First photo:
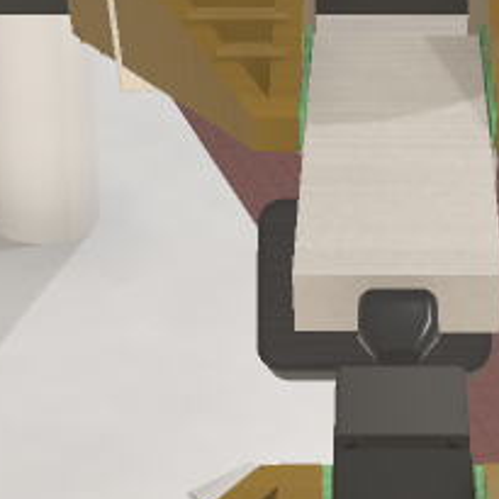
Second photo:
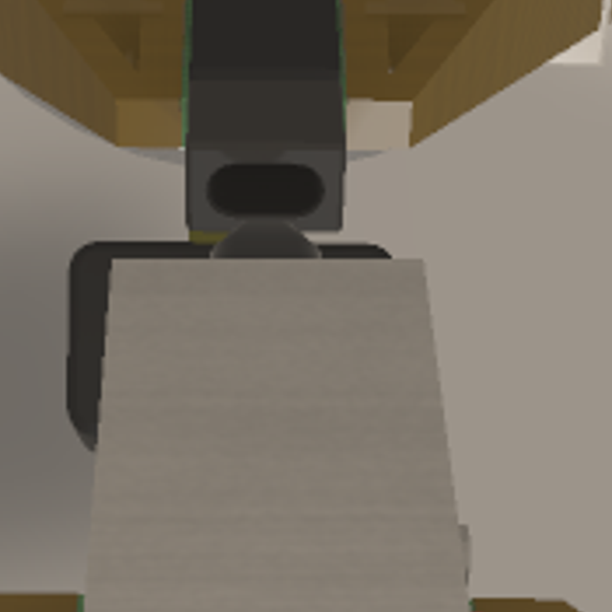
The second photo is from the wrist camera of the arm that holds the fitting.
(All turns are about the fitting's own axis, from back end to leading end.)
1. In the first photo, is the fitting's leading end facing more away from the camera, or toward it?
Toward
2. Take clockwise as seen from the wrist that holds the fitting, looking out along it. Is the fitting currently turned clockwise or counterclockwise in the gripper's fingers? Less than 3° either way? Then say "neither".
neither
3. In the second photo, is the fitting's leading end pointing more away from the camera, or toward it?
Away
